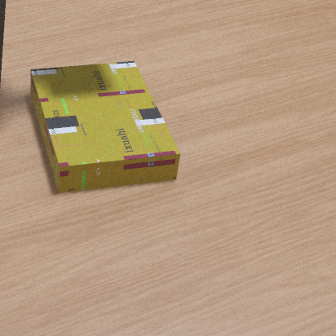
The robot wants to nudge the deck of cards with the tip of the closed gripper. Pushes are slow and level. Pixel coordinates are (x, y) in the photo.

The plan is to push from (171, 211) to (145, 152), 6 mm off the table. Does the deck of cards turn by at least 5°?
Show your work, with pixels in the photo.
In the photo, it goes mostly up.
The center of mass is at (99, 121).
The push's line passes right of the center of mass.
Pushing up, right of the center of mass, turns it counterclockwise.
Answer: Yes.
